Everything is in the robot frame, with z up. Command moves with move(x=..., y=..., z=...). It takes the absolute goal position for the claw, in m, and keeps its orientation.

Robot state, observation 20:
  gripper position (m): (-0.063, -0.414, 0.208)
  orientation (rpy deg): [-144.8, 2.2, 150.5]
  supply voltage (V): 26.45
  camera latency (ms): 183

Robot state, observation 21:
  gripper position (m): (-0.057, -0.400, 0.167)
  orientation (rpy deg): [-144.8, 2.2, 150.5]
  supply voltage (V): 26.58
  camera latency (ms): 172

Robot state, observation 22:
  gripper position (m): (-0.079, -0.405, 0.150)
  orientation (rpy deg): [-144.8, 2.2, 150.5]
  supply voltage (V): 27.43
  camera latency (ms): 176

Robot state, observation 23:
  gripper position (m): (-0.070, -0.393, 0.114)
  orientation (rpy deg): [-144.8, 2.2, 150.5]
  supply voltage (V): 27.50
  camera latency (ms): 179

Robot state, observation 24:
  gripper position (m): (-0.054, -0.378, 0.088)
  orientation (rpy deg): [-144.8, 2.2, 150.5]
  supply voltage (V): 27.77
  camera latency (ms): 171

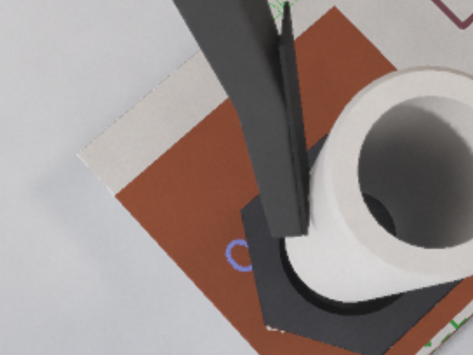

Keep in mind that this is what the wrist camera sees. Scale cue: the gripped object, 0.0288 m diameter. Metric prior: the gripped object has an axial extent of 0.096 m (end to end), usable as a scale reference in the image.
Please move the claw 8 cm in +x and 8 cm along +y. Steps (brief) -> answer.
Now at (-0.054, -0.378, 0.088)
Move by (0.080, 0.080, 0.000)
x: -0.054 + 0.080 = 0.026
y: -0.378 + 0.080 = -0.298
z: 0.088 + 0.000 = 0.088
=> move(x=0.026, y=-0.298, z=0.088)
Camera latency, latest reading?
171 ms
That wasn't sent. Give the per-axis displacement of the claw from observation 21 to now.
(0.003, 0.022, -0.079)
